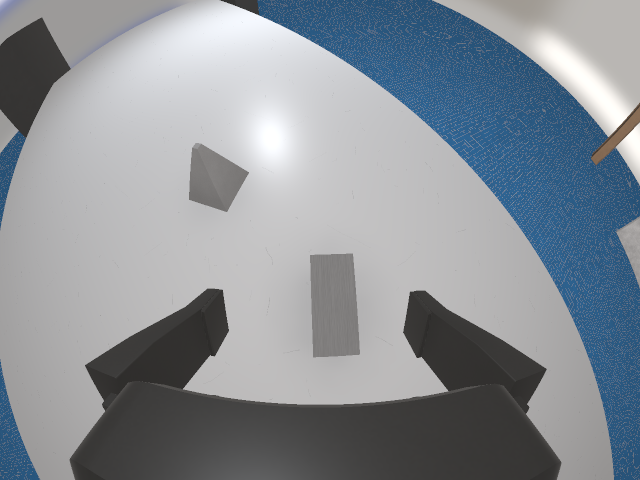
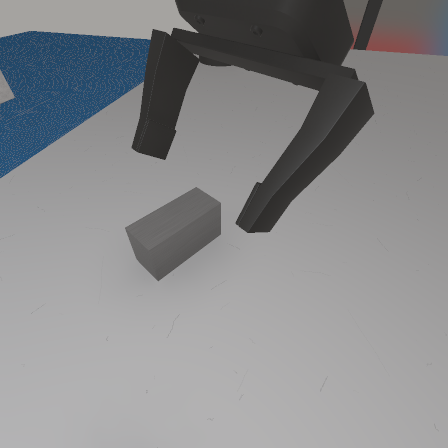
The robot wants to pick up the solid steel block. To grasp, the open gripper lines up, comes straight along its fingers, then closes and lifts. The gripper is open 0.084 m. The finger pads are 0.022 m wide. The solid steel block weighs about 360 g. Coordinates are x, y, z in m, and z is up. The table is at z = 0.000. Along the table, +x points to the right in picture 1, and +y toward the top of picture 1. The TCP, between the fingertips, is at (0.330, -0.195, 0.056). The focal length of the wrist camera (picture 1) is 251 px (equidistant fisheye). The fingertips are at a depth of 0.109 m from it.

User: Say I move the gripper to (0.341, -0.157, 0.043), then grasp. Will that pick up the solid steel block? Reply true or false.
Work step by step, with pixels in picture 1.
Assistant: Open fingertips: (259, 245) and (409, 246)
Their height above the table: 0.043 m
Way in: clear.
Between the pads: nothing. They close 0.005 m short of it.
Answer: false

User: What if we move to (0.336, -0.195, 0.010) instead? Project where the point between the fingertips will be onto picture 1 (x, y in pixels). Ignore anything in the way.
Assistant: (325, 321)

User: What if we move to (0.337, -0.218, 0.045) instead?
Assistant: (330, 363)

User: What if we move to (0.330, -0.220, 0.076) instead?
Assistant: (316, 377)

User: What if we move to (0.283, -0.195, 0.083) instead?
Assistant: (190, 301)
